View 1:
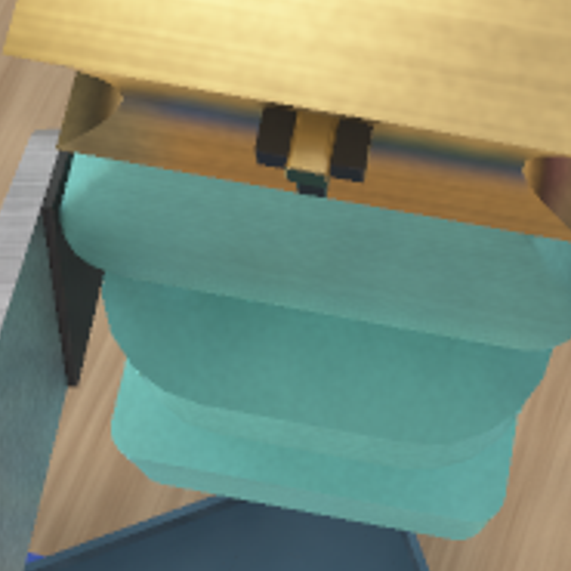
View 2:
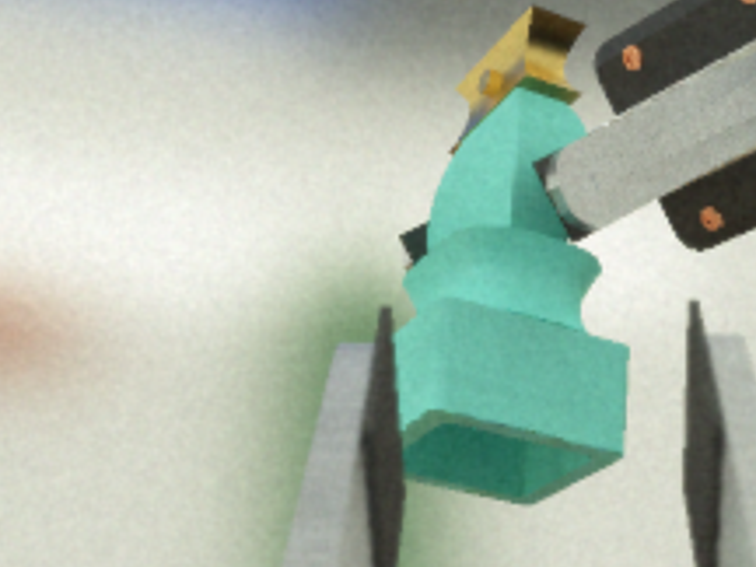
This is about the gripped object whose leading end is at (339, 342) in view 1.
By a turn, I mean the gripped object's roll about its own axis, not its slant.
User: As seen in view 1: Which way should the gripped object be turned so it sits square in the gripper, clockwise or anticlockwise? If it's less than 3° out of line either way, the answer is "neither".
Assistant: Anticlockwise
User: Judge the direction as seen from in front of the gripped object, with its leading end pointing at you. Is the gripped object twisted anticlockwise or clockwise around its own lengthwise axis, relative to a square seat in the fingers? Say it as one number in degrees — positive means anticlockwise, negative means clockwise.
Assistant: +12.1
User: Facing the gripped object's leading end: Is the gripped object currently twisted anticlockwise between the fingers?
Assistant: Yes
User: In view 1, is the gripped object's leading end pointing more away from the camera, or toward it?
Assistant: Away
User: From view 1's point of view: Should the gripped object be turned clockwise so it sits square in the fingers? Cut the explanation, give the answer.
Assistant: No
